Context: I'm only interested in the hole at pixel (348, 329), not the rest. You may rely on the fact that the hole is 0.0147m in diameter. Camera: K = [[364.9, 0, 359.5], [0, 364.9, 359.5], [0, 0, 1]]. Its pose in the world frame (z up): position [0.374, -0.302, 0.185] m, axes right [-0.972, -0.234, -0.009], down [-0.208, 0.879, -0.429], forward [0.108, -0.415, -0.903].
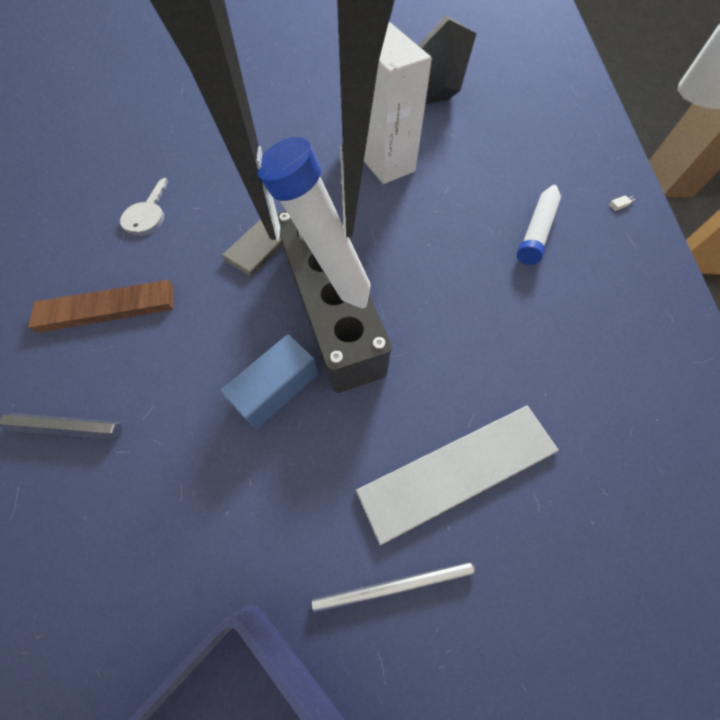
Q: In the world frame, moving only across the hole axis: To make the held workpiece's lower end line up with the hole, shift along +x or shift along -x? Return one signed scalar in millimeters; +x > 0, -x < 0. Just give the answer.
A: 8.1

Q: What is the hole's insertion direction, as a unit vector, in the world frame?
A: [0.00, 0.00, -1.00]

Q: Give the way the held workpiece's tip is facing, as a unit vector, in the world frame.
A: [-0.29, -0.06, -0.95]

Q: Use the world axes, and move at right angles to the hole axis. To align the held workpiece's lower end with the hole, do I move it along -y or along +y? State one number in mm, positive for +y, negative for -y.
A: -3.9

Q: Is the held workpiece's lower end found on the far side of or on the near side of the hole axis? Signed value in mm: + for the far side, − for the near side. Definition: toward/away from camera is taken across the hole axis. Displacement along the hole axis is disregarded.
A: -5.9

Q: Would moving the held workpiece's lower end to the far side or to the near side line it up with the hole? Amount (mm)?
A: 5.9 mm to the far side

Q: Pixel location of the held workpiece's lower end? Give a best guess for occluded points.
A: x=363, y=305

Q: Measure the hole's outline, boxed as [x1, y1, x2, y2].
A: [333, 316, 363, 342]

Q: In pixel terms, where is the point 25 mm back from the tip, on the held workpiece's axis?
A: x=341, y=265

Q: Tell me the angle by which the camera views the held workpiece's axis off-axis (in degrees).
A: 38.0

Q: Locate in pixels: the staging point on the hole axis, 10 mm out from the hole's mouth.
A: x=348, y=318

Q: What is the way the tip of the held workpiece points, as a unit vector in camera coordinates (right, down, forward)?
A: [0.31, 0.42, 0.86]

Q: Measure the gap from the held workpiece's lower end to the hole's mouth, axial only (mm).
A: 29.3

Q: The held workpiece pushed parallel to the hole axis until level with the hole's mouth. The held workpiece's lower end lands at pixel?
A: x=363, y=339
